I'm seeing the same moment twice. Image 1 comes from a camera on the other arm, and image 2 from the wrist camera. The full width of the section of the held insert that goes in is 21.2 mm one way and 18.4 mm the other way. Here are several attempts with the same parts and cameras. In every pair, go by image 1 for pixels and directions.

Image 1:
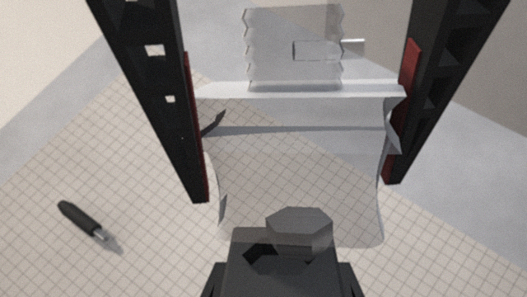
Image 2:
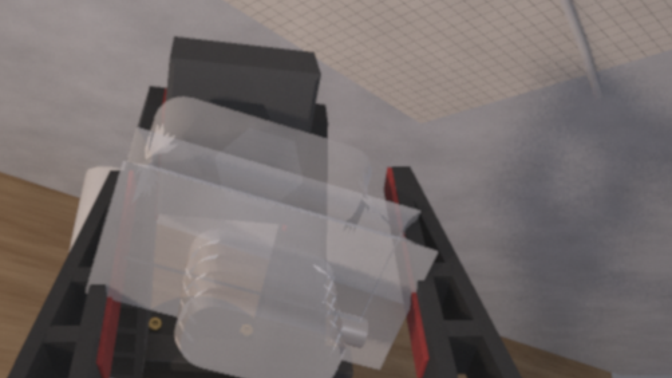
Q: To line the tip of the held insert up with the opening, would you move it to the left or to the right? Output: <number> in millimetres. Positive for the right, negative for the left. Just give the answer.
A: -6.4
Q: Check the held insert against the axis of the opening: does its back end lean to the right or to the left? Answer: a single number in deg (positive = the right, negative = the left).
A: -3
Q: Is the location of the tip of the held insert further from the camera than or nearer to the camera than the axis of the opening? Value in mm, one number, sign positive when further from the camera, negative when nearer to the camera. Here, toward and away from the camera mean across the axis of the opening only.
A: -0.2
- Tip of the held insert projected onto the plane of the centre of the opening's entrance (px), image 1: (299, 255)

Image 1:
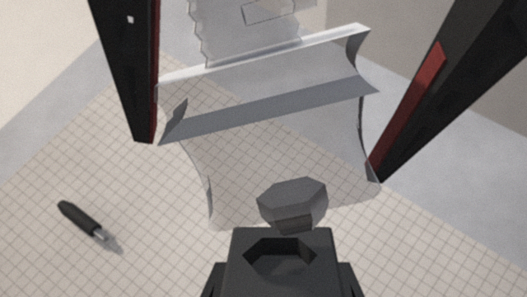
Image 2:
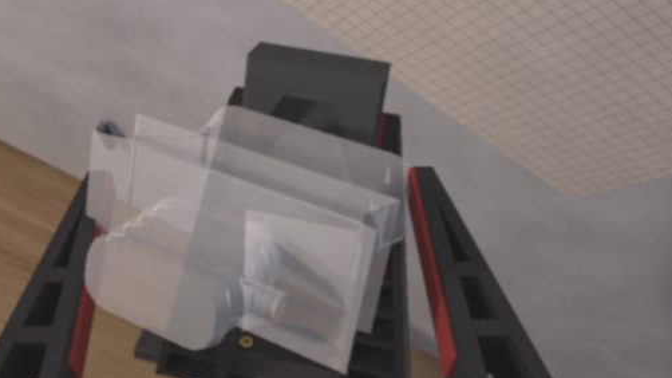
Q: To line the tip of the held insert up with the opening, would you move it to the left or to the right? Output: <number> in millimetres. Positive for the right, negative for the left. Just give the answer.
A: -5.7
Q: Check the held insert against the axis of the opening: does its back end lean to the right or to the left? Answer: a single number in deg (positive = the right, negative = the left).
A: -14
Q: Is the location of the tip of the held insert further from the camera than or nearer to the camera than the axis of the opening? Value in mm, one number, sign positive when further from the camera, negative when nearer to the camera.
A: -0.5
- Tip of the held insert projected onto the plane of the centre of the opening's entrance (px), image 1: (297, 256)

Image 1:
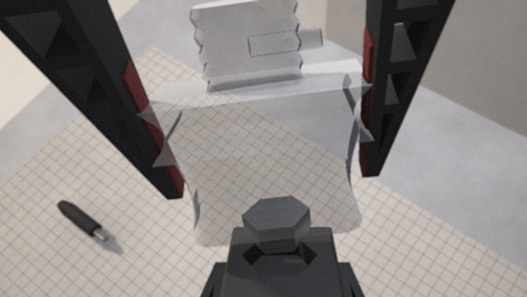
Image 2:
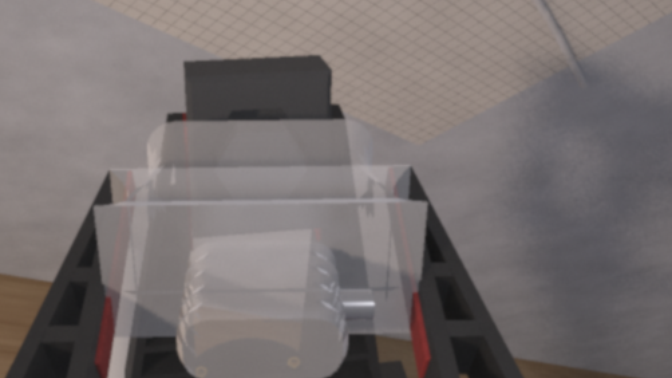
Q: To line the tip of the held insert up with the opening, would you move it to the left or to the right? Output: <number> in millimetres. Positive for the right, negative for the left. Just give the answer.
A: 0.0
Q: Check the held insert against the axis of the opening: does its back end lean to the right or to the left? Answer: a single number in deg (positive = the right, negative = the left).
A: -7
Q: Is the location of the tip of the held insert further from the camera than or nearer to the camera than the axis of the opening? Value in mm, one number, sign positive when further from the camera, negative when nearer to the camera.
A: 1.9
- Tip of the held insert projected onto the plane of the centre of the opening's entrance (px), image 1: (279, 251)

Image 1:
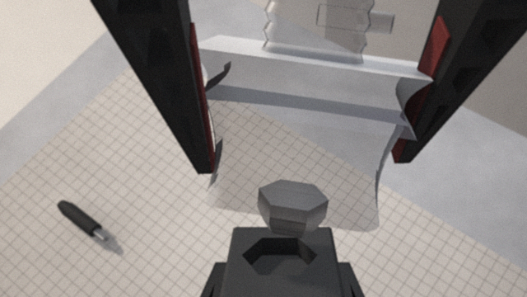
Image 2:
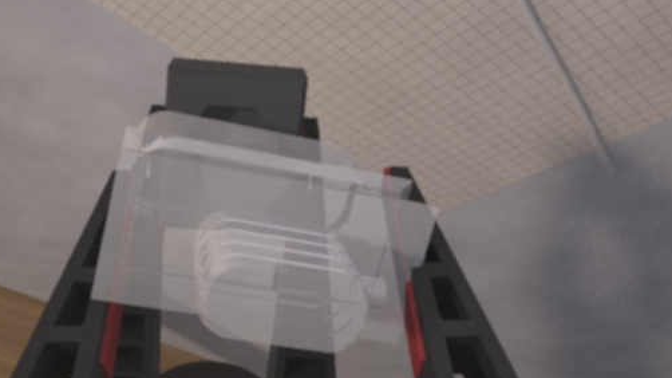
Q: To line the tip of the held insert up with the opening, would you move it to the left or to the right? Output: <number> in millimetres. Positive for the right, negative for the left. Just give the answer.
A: -3.1
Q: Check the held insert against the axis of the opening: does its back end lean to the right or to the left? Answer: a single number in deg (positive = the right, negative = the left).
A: 6
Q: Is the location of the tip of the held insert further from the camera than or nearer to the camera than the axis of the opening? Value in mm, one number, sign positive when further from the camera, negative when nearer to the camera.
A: -0.2
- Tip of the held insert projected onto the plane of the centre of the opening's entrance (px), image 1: (289, 255)

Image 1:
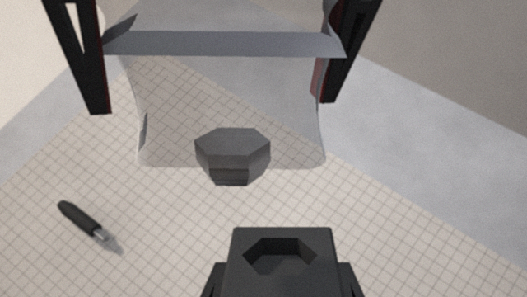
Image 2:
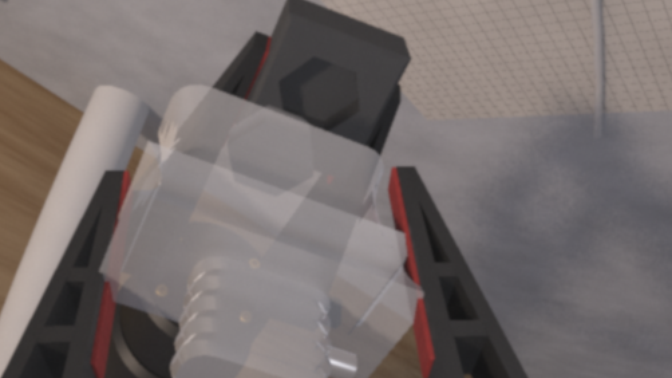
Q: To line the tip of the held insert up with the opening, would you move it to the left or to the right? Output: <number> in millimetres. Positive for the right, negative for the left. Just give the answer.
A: 13.0
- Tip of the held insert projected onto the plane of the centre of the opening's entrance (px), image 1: (239, 255)
